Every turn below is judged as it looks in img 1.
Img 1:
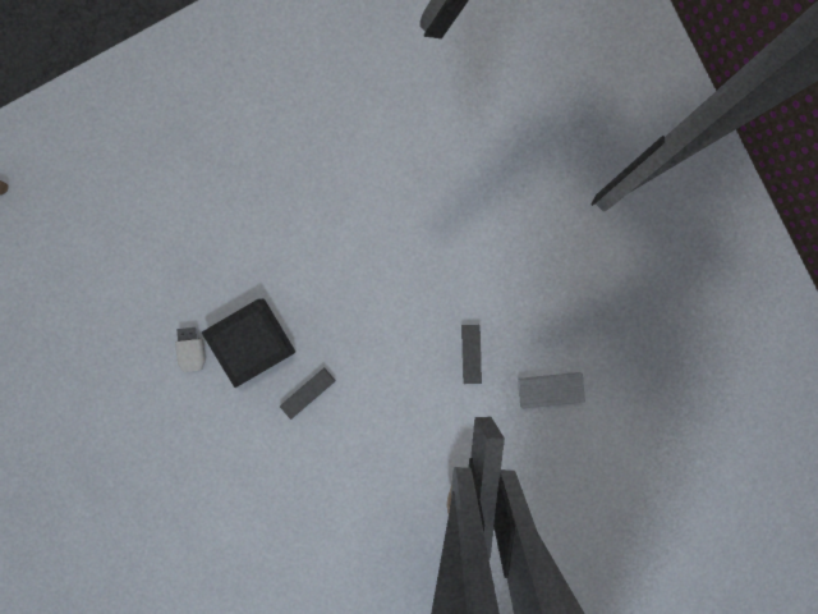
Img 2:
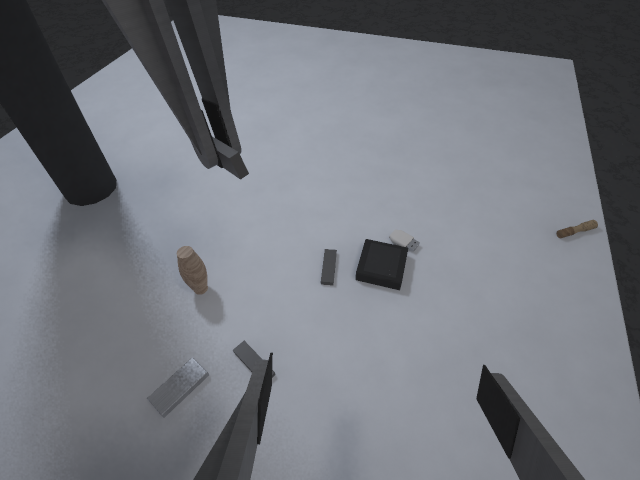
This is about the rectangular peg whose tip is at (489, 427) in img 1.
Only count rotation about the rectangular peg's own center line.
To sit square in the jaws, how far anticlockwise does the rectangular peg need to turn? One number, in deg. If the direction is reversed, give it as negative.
-9
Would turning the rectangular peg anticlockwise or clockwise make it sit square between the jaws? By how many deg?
9° clockwise
